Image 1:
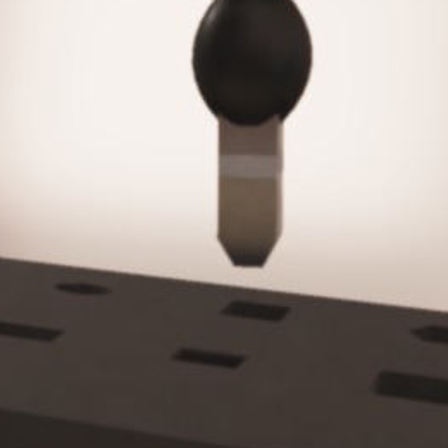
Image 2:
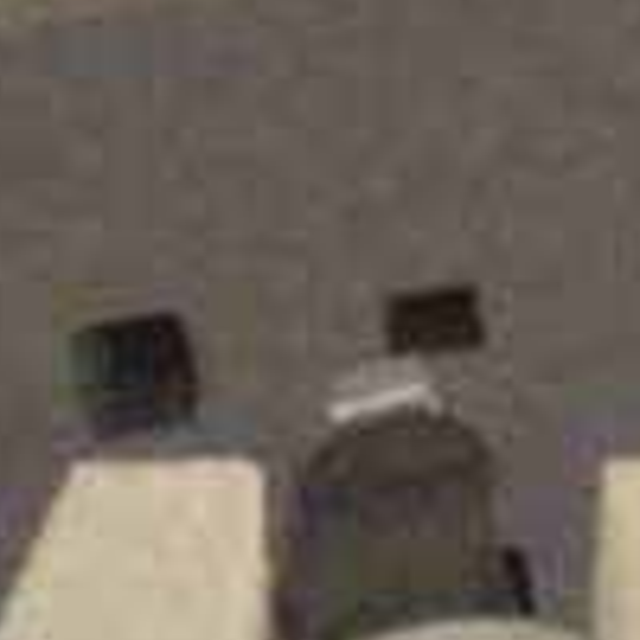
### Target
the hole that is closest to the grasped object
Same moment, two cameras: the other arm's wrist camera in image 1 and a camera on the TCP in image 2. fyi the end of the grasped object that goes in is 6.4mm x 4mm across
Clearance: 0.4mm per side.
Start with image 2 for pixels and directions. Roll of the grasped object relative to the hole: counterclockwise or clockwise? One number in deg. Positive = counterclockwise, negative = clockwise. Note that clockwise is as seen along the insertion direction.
3

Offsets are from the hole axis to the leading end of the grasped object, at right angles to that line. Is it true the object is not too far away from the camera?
No

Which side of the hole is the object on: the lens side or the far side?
the far side

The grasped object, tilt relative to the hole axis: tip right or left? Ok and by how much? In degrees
Left, 3°

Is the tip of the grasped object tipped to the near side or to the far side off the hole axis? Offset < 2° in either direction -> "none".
none

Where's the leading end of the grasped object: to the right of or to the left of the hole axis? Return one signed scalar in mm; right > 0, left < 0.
-4

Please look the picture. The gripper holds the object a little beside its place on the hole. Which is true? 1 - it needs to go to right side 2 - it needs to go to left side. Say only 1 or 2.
1
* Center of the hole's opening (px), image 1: (208, 357)
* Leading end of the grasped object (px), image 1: (249, 265)
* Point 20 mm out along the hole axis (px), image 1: (220, 183)
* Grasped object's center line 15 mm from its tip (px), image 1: (250, 130)
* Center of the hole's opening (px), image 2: (431, 322)
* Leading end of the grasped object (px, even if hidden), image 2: (380, 379)
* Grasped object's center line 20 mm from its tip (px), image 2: (391, 470)
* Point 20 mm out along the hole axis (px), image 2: (431, 406)
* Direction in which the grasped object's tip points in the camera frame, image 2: [-0.07, -0.20, 0.98]
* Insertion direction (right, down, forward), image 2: [-0.01, -0.22, 0.97]
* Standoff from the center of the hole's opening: 11 mm
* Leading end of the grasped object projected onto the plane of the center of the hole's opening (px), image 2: (383, 334)
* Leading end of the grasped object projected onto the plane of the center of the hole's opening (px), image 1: (242, 362)
